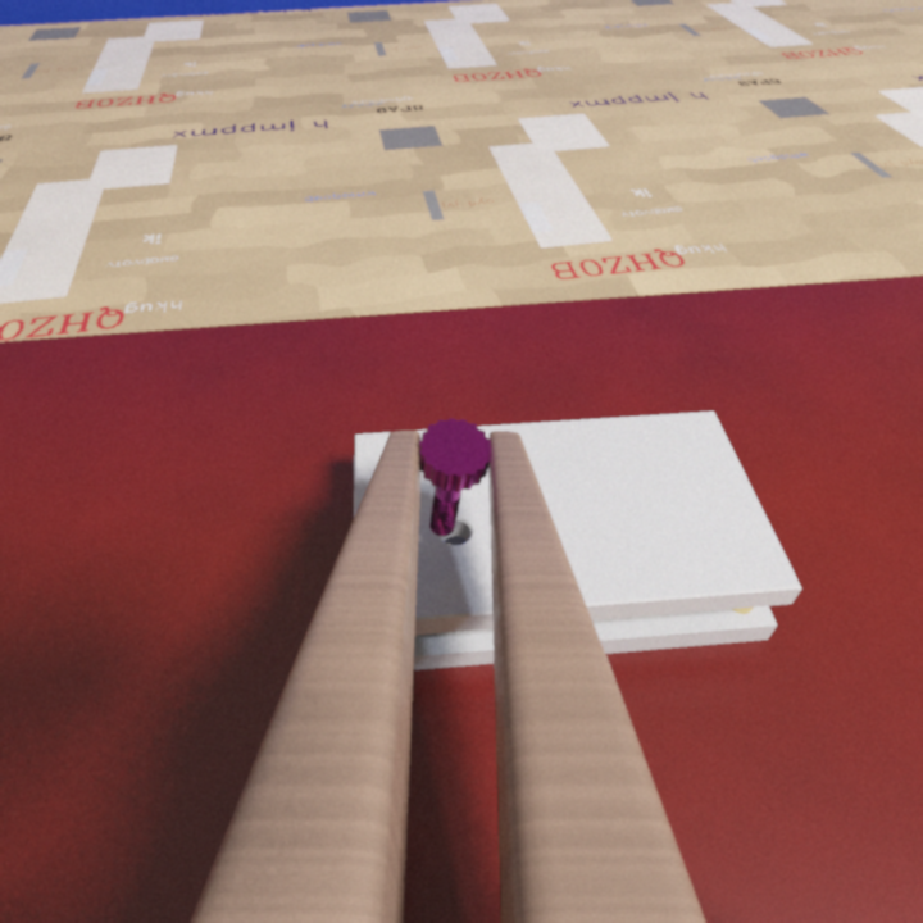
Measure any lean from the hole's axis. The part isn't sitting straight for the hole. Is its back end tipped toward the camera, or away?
Toward
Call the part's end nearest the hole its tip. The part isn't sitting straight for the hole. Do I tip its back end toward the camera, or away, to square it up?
Away
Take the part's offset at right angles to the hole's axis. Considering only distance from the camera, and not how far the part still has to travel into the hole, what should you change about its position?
Move it farther from the camera
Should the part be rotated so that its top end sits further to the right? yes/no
no
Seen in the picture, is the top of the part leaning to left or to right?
right
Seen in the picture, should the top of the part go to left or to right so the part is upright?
left
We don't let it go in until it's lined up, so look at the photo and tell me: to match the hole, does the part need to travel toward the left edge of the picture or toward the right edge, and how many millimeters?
Toward the right edge, 2.6 mm
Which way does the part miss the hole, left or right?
left
